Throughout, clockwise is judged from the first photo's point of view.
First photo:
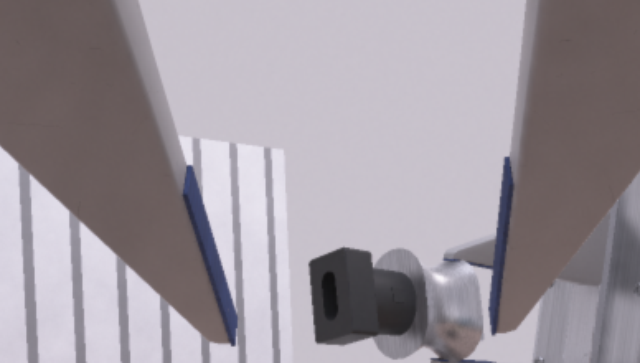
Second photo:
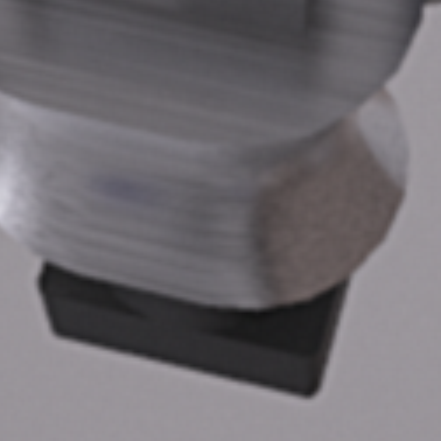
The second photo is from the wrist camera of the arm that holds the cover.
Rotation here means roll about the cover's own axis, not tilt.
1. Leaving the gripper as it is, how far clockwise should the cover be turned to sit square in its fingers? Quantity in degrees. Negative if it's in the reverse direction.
18

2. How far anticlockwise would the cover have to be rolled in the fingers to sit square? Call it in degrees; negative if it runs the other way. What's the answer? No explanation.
-18
